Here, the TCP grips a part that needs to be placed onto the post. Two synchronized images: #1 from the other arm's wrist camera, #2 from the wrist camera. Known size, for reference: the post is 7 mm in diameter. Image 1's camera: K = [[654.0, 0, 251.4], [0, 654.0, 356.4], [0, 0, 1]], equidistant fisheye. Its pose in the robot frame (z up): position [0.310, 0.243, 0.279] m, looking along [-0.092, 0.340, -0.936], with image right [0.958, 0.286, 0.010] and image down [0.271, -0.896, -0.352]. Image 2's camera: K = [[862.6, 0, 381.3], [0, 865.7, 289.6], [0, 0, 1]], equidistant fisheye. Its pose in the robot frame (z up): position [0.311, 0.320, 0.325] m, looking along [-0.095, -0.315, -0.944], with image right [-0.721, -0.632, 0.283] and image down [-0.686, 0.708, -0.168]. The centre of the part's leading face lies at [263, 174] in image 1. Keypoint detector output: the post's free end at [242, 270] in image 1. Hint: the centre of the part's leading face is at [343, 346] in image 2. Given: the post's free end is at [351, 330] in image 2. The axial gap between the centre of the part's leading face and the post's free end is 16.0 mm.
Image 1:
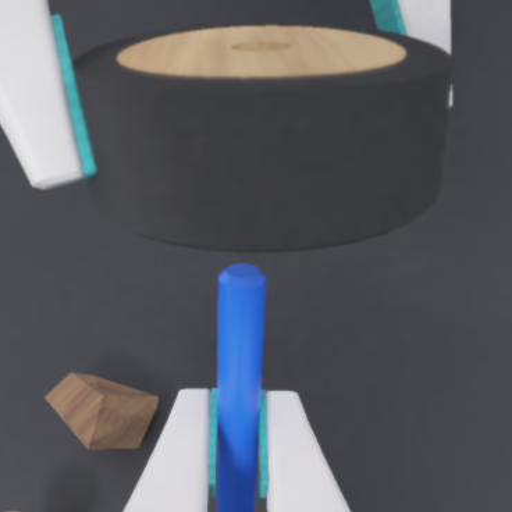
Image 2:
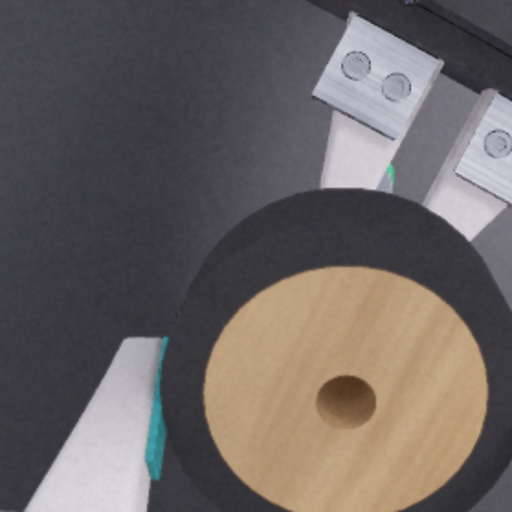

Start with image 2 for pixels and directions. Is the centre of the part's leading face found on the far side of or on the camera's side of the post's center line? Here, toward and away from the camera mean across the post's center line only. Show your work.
Image 2: leading end at [343, 346], post at [351, 330]
Image 1: leading end at [263, 174], post at [242, 270]
Let g be the gap along the axis, d the offset away from image 2's camera, and s the offset to the right in image 2
s ≈ -0.7 mm
In image 2 it looks 2.3 mm out along the axis: 0.42 g + 0.91 d + 0.01 s = 2.3
In image 1 it looks 12.6 mm out along the axis: 0.9 g + 0.4 d - 0.15 s = 12.6
Solving: g = 16.0 mm, d = -4.9 mm
Final answer: Camera's side

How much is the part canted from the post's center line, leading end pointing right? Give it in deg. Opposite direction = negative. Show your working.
Leading end at [343, 346]
10 mm back along its center line: [345, 378]
If it were straight, that would be at [338, 380]
The difference has a component of 6.4 px right
At about 7.92 px/mm, that's 6.4 / 7.92 = 0.8 mm
Its rear end leans asin(0.8 / 10) = 5° that way, so its leading end points left
Final answer: -5

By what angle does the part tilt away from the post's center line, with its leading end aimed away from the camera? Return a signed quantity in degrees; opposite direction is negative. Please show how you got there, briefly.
If it were straight, the part would be seen about 26° from end-on
It's seen about 23° from end-on
Its rear end leans 26 - 23 = 3° towards the camera, so its leading end points away from the camera
Final answer: 3
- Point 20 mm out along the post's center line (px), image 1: [246, 135]
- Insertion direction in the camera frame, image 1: [-0.03, 0.84, 0.54]
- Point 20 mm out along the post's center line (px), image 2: [341, 392]
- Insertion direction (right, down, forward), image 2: [0.03, -0.37, 0.93]
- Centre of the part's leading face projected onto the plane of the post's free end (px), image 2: [351, 301]
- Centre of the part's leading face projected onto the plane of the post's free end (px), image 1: [259, 284]

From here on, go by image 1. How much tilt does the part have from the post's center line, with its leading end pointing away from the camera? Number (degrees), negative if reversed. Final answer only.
4

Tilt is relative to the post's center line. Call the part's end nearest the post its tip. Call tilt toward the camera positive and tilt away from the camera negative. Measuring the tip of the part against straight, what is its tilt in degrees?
-4°
